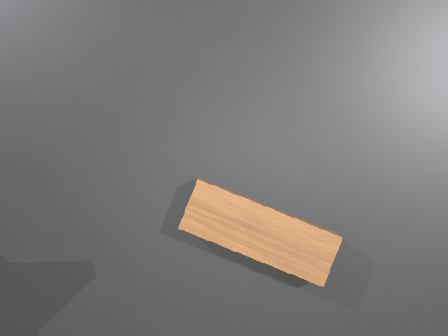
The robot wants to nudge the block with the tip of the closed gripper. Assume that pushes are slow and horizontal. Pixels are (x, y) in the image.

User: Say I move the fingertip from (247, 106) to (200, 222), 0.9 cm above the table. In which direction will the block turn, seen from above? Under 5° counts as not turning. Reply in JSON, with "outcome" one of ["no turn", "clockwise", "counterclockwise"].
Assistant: {"outcome": "counterclockwise"}

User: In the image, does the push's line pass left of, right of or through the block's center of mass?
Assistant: Left of it

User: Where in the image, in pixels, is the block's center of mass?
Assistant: (259, 230)

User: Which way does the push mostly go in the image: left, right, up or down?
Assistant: down
